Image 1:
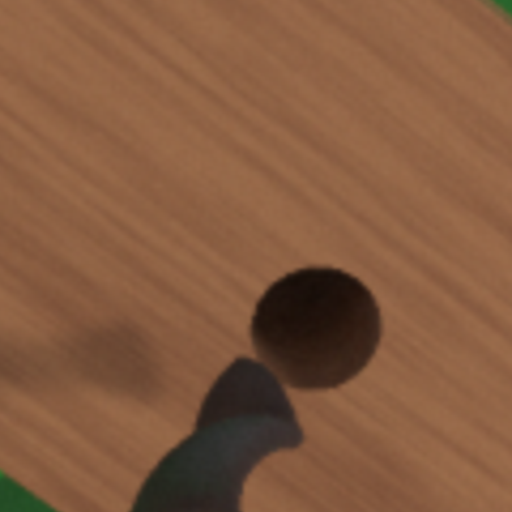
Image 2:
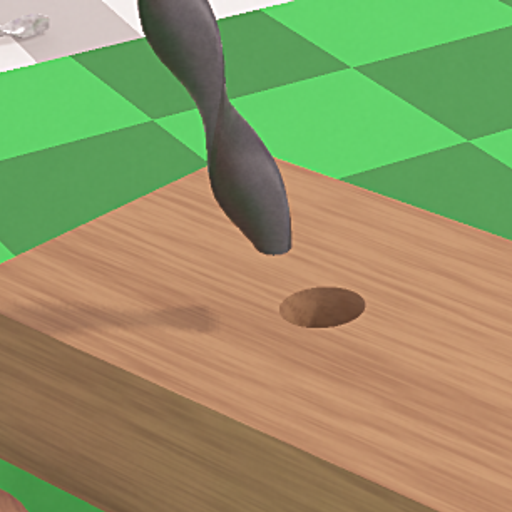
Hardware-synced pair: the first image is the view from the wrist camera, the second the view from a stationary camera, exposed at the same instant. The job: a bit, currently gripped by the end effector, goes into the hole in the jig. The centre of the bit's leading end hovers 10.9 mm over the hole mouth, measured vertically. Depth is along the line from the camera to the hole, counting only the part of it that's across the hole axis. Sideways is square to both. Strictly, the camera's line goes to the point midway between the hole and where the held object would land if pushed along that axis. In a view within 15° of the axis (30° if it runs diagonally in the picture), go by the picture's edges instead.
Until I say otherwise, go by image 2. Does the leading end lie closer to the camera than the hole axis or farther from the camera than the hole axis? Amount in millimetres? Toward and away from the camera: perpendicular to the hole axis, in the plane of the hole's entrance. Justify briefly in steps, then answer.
Image 2: leading end at (272, 245), hole at (322, 307)
Image 1: leading end at (265, 401), hole at (315, 329)
Let g be the gap along the axis, d the offset away from image 2's camera, and s the offset to the right in image 2
s ≈ -5.9 mm
In image 2 it looks 8.6 mm out along the axis: 0.88 g + 0.47 d + 0.01 s = 8.6
In image 1 it looks 4.2 mm out along the axis: 0.34 g - 0.92 d + 0.22 s = 4.2
Solving: g = 10.9 mm, d = -2.0 mm
So: 2.0 mm closer
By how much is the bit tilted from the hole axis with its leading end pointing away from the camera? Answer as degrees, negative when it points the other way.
-4
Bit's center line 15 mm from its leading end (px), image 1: (228, 460)
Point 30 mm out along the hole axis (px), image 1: (362, 450)
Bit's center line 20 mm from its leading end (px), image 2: (215, 109)
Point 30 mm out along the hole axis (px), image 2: (306, 100)
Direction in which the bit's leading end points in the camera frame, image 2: [0.32, 0.82, 0.48]
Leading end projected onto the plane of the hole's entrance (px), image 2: (279, 317)
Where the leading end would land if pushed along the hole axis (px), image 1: (253, 360)
